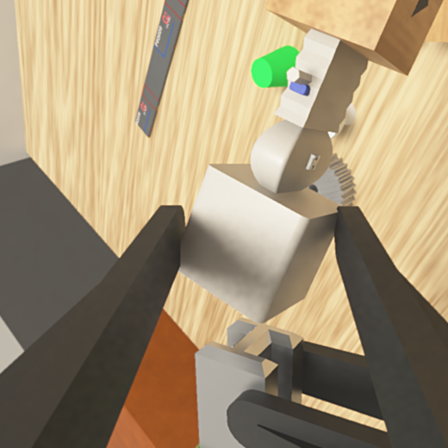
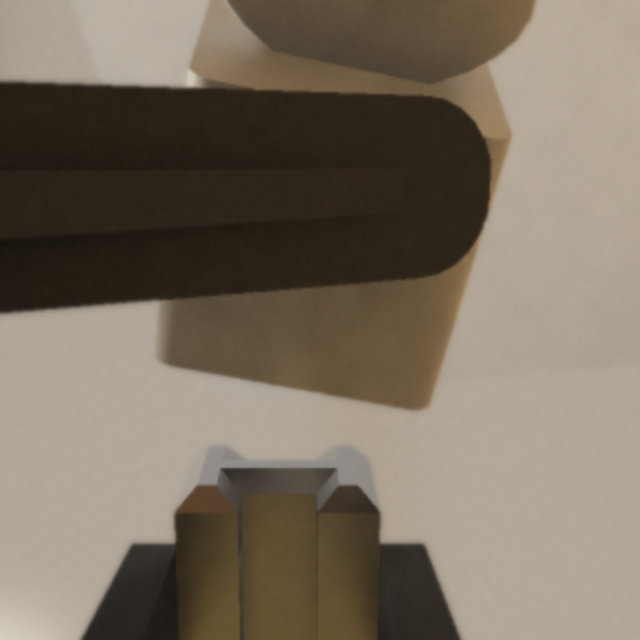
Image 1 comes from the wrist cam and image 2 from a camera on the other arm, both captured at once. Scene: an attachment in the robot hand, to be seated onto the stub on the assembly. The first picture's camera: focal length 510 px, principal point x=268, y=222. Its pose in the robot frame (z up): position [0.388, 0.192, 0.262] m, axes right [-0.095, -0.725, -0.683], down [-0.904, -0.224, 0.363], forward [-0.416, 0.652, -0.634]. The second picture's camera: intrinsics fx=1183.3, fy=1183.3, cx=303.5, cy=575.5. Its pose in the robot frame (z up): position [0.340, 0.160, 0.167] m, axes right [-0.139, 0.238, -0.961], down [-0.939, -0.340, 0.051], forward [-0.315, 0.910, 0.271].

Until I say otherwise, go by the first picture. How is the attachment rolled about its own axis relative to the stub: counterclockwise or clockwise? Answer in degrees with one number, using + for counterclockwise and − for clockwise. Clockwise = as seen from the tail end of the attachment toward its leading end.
1

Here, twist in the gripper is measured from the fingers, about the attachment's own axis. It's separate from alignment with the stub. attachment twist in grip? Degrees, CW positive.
+28°

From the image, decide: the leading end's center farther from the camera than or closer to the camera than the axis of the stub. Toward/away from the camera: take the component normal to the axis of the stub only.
farther

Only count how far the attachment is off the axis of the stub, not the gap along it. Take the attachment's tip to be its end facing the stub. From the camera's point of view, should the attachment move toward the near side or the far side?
Toward the near side.

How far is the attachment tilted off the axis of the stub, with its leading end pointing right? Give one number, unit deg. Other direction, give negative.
-22

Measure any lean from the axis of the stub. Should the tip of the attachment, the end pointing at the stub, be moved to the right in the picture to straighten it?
Yes

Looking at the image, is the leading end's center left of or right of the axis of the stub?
left

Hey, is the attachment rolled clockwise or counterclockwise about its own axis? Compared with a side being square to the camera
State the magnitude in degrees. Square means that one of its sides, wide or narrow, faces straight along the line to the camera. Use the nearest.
clockwise, 22°

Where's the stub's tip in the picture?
x=250, y=338

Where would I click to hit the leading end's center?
x=241, y=282

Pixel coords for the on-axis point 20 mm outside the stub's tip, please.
x=250, y=259

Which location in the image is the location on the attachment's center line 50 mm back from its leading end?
x=329, y=74

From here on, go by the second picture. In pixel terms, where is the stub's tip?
x=279, y=463

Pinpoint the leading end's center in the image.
x=295, y=323

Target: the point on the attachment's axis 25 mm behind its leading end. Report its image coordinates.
x=352, y=52

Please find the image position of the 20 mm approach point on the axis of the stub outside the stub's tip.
x=277, y=249

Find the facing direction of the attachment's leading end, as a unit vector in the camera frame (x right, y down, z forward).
[-0.19, 0.76, 0.62]

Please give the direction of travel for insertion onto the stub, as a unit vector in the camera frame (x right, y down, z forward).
[0.00, 0.94, 0.35]

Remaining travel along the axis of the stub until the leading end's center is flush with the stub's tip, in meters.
0.0128 m

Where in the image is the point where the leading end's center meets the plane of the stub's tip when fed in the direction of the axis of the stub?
x=295, y=454

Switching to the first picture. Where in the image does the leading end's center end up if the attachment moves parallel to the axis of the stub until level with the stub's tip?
x=242, y=331
